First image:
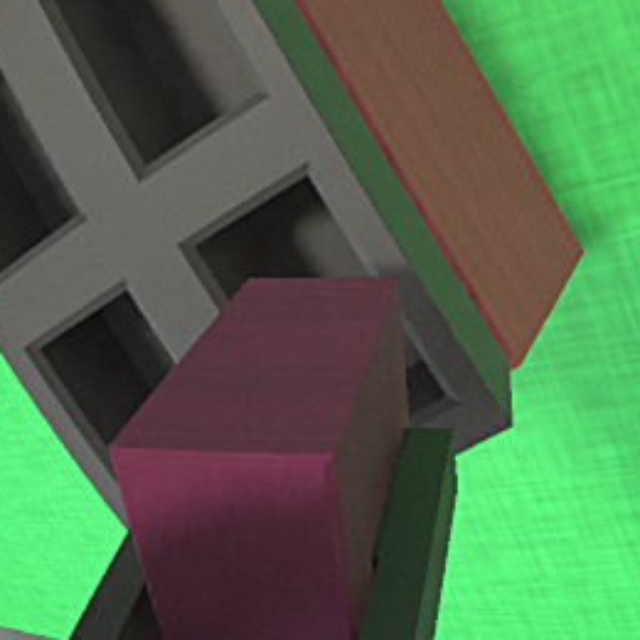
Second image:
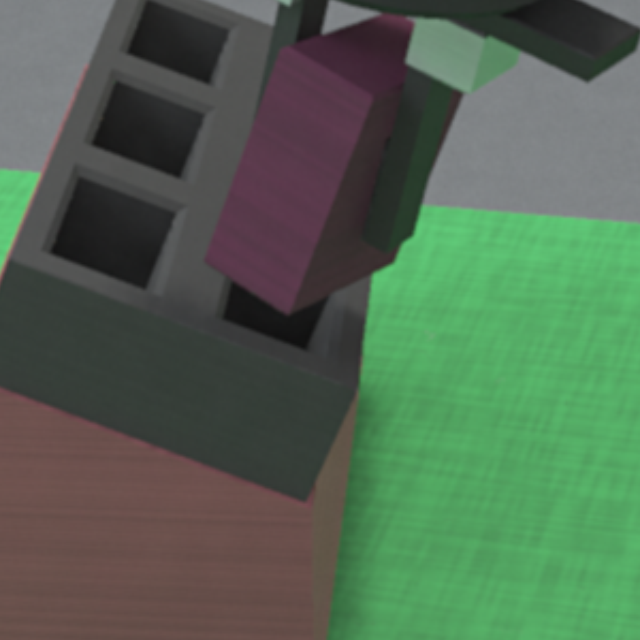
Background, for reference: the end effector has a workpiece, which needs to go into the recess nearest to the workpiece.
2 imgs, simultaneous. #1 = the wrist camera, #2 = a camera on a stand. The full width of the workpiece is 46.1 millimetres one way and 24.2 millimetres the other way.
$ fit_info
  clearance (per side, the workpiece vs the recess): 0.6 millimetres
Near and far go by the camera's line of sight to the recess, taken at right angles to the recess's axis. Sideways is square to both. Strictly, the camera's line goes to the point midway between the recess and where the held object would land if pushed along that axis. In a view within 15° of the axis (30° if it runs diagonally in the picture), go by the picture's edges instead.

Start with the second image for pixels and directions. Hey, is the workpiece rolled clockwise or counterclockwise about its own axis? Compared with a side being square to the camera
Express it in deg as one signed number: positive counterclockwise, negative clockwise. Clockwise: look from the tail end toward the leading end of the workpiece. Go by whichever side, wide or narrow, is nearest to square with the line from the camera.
-24

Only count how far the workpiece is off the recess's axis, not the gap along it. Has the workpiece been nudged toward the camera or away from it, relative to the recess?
Toward it

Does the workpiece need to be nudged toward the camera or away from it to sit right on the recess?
Away from it

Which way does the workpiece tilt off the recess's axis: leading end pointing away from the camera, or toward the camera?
Away

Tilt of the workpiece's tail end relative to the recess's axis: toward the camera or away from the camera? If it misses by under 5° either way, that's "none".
none

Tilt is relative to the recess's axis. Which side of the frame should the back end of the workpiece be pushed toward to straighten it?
Right

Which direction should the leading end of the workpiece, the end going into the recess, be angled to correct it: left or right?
left

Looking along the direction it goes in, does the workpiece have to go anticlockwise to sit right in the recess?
Yes

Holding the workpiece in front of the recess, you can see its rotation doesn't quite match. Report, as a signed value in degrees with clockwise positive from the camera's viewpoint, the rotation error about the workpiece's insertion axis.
+28 degrees
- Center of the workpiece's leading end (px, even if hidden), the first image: (337, 406)
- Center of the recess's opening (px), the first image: (317, 325)
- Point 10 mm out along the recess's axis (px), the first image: (306, 345)
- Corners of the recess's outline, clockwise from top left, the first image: (190, 248), (305, 176), (446, 400), (332, 459)
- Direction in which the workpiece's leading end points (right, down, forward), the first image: [-0.02, -0.28, 0.96]
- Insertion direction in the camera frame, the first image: [-0.03, -0.23, 0.97]
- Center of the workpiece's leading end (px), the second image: (299, 265)
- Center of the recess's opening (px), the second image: (285, 291)
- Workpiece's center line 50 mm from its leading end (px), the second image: (373, 74)
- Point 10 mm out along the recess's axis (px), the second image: (300, 255)
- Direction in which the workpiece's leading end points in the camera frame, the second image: [-0.26, 0.80, 0.54]
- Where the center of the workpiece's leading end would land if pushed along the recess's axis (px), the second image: (279, 311)
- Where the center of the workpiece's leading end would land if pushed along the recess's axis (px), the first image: (349, 377)
